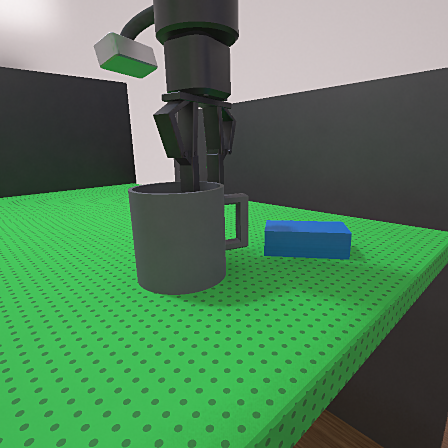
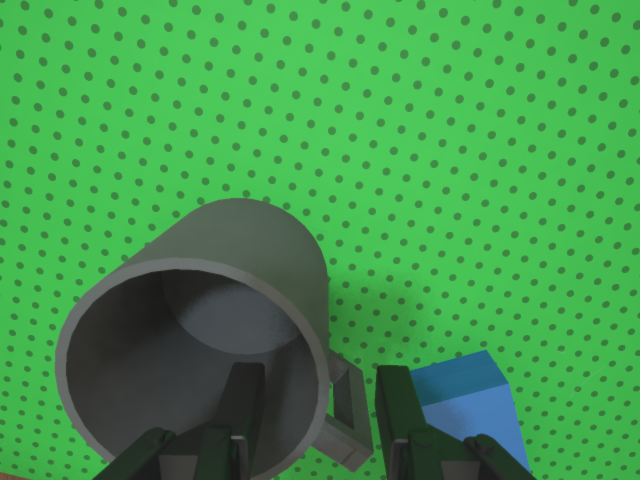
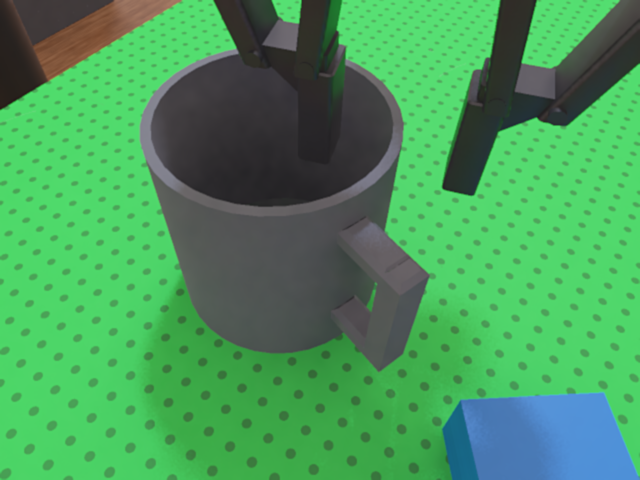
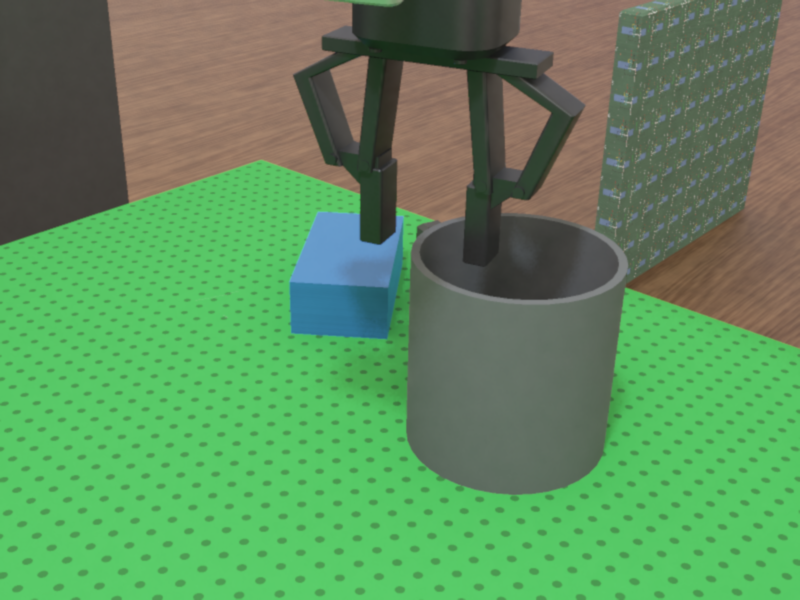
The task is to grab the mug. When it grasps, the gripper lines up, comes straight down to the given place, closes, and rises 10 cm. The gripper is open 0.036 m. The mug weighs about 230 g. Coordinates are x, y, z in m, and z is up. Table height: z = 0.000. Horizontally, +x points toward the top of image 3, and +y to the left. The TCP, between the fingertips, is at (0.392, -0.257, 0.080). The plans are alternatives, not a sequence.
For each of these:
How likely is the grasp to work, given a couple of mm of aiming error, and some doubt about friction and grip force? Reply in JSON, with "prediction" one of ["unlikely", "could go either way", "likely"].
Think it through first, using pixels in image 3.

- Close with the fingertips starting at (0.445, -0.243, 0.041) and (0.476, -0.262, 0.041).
Open fingertips: (335, 142) and (374, 100)
Their height above the table: 0.041 m
Way in: a finger hits the mug at (349, 67).
Answer: {"prediction": "unlikely"}

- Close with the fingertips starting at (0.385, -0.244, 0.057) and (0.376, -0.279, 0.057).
Open fingertips: (344, 221) and (446, 245)
Their height above the table: 0.057 m
Way in: clear.
The fingers overlap it by 0.029 m from their tips.
Width at the pads: 0.006 m
Once gripped, the pads press on it about 5° from head-on.
Weight: about 230 g
Center of mass: (287, 225), 0.036 m horizontally from the middle of where it's gripped
The pads can hold that.
Answer: {"prediction": "likely"}

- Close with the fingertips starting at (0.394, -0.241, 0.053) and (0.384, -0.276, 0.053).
Open fingertips: (334, 211) and (432, 233)
Their height above the table: 0.053 m
Way in: clear.
The fingers overlap it by 0.033 m from their tips.
Width at the pads: 0.004 m
Once gripped, the pads press on it head-on.
Weight: about 230 g
Center of mass: (287, 225), 0.036 m horizontally from the middle of where it's gripped
The pads can hold that.
Answer: {"prediction": "likely"}
